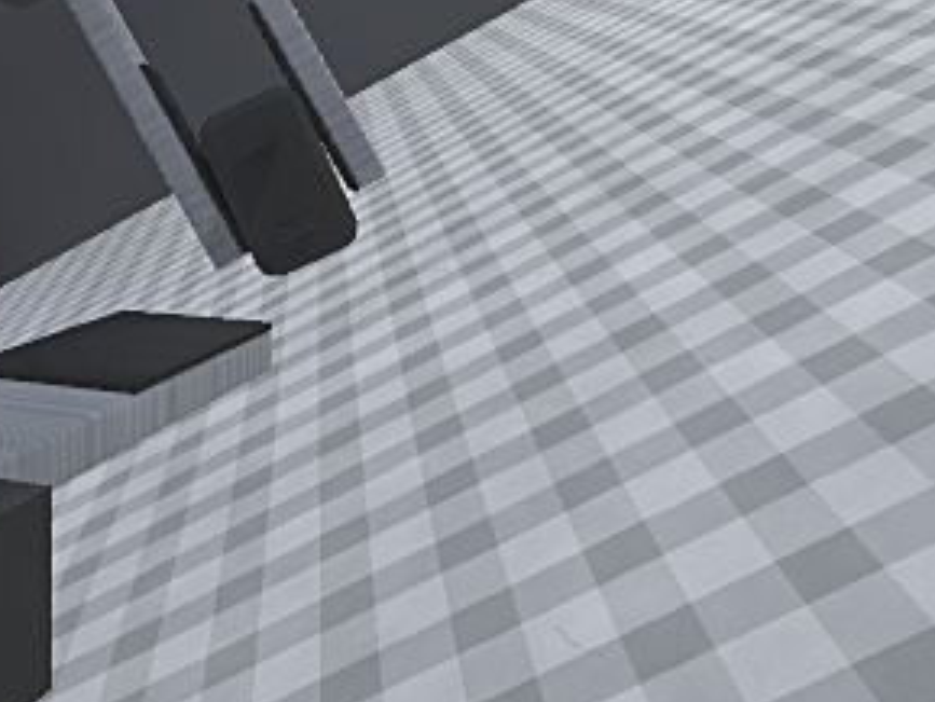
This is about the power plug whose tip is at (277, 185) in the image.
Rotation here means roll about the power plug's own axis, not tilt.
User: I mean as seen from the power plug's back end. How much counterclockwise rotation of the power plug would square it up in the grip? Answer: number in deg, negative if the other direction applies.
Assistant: -5

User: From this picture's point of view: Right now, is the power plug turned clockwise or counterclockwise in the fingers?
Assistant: clockwise

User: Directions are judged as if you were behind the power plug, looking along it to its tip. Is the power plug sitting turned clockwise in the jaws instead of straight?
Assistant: no
